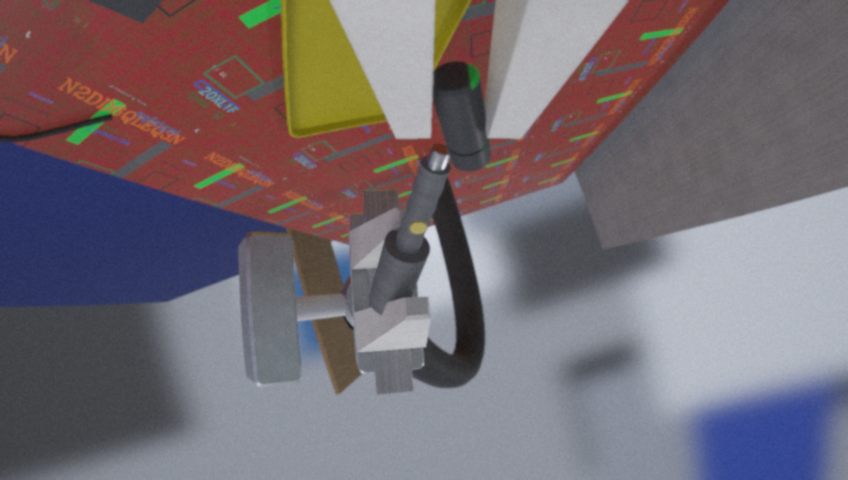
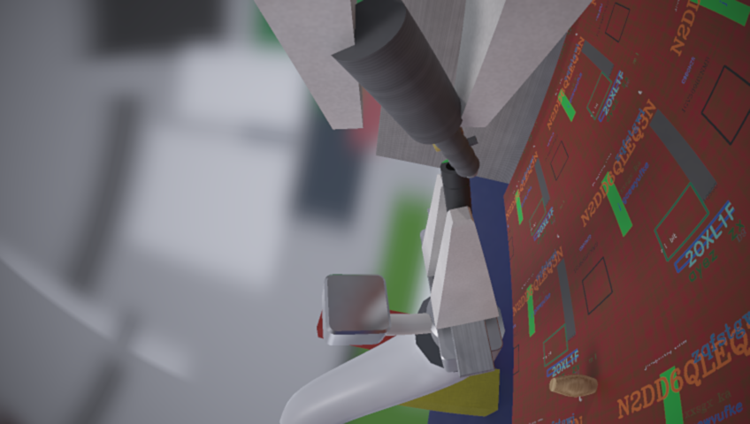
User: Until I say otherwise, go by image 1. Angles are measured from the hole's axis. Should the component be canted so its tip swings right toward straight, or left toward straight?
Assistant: Left
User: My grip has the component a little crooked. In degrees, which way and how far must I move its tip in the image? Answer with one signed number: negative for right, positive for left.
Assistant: 29.9°
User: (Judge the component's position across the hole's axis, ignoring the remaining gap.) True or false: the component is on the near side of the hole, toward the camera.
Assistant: False
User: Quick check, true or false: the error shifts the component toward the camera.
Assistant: False
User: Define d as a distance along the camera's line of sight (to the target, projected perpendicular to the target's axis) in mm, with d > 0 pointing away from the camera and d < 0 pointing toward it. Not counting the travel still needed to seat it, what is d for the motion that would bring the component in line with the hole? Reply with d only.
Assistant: -4.9
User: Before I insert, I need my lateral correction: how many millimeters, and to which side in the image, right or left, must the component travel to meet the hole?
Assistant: 6.2 mm, right
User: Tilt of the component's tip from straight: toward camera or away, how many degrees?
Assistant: Away, 16.1°
